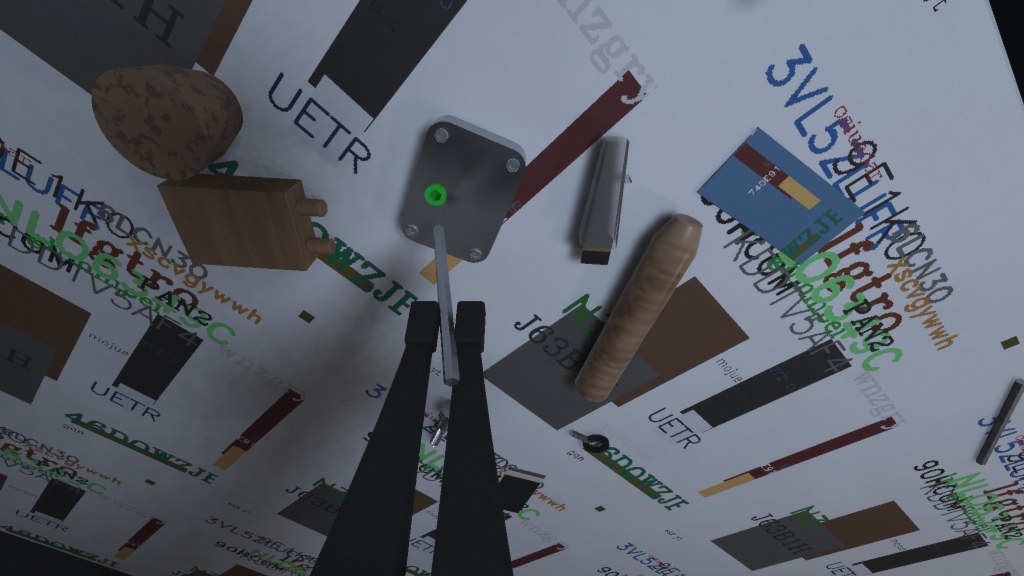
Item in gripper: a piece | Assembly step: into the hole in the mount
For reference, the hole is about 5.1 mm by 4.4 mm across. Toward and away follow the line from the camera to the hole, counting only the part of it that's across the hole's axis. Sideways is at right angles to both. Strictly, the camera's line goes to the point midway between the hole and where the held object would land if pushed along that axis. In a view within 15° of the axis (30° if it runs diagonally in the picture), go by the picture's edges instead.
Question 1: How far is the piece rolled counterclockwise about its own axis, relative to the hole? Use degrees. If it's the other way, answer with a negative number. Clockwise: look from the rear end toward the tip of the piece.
6.6
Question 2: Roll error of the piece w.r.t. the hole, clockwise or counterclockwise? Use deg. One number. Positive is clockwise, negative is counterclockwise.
-6.6
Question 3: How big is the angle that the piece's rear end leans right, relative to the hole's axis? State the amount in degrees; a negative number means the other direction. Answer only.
14.1
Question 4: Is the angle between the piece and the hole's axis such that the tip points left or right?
Left
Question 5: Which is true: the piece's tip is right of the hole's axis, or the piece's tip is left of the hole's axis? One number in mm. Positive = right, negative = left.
6.3
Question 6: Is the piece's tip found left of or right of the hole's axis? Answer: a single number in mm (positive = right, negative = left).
6.3
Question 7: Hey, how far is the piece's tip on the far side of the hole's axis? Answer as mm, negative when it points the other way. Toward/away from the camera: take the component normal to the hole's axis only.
6.0
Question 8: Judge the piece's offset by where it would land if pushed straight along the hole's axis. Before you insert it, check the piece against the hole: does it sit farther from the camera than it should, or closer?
Farther
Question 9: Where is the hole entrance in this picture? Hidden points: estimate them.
(435, 195)
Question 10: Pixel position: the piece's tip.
(438, 228)
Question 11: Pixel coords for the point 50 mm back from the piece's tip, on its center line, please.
(446, 319)
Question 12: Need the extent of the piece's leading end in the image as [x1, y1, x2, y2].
[433, 224, 443, 233]
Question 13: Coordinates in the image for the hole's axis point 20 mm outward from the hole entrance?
(424, 217)
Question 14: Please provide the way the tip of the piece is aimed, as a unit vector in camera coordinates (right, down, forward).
[-0.16, -0.65, 0.74]
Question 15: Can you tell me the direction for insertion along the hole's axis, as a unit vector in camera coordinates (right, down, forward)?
[0.06, -0.58, 0.81]
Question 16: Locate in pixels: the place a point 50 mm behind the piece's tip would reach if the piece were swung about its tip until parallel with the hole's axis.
(406, 307)
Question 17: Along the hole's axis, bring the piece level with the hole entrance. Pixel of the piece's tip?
(444, 214)
